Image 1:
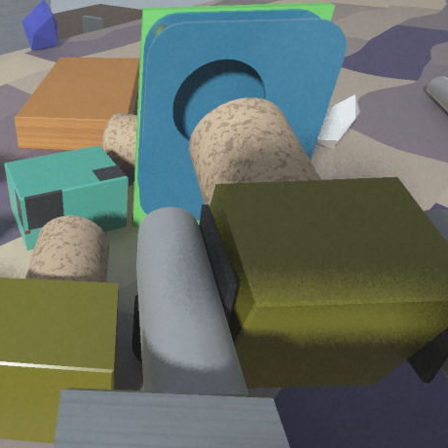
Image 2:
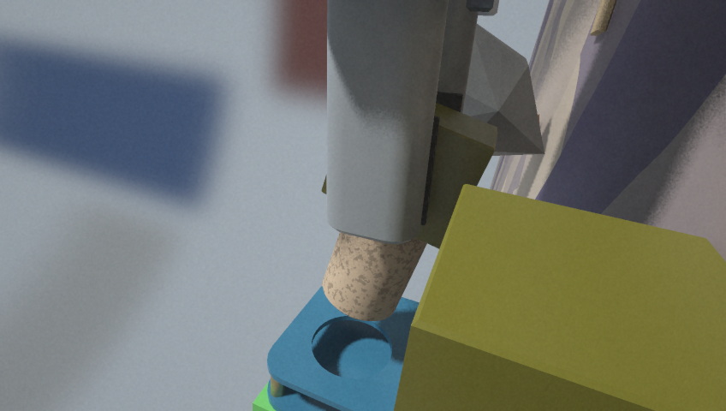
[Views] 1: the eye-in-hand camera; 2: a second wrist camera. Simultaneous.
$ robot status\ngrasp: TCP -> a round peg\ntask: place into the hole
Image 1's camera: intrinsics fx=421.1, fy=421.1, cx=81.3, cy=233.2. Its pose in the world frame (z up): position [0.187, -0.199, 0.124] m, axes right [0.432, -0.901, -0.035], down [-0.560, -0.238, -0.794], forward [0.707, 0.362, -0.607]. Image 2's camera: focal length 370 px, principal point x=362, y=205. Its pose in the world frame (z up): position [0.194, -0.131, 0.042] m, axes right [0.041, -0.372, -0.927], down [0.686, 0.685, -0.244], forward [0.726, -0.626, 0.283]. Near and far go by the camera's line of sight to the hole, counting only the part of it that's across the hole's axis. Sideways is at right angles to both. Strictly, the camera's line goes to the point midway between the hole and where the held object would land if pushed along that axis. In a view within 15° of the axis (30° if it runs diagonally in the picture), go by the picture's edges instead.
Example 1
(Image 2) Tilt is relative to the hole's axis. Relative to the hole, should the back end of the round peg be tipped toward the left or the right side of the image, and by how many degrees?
Toward the left side, 12.3 degrees

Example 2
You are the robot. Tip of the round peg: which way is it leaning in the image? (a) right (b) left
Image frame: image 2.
b

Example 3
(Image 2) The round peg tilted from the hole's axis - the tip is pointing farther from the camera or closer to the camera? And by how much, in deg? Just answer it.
0.3 degrees farther

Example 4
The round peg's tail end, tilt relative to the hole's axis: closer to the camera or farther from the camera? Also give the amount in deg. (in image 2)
0.3 degrees closer

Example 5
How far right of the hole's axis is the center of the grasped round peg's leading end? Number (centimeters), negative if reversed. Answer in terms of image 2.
0.00
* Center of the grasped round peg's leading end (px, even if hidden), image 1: x=234, y=135
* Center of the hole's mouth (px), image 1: x=218, y=106
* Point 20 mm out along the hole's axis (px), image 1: x=232, y=131
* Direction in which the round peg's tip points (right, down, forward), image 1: [-0.02, -0.76, 0.65]
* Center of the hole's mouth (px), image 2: x=352, y=344
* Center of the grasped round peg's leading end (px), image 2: x=358, y=295
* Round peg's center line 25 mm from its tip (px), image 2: x=382, y=236
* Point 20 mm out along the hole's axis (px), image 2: x=357, y=301
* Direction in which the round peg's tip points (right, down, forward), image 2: [-0.31, 0.85, 0.43]
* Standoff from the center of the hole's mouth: 2.24 cm
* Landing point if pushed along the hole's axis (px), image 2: x=352, y=344
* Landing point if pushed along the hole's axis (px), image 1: x=218, y=106
